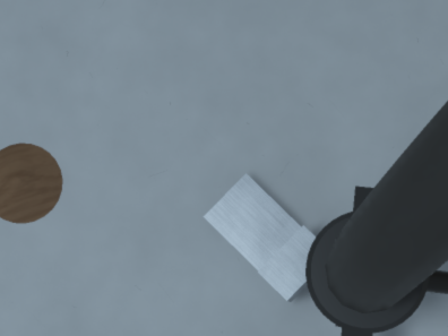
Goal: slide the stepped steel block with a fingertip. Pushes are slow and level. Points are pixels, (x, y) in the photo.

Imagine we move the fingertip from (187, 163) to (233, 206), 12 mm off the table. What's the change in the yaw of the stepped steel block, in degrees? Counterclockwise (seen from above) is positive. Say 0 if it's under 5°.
0
